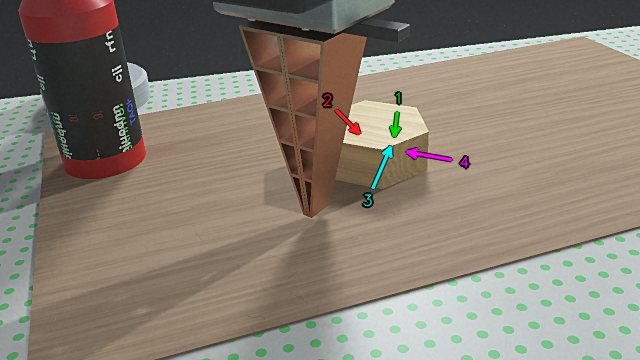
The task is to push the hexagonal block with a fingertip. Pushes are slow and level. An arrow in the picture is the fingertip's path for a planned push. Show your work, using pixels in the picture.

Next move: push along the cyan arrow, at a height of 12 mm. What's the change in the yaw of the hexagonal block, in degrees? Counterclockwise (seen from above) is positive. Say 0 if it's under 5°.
Center of mass: (373, 142)
Path: (373, 187) to (390, 147)
Looking along the push, its line passes 12 mm right of the center of mass.
Pushing on the right turns it counterclockwise.
Answer: 24
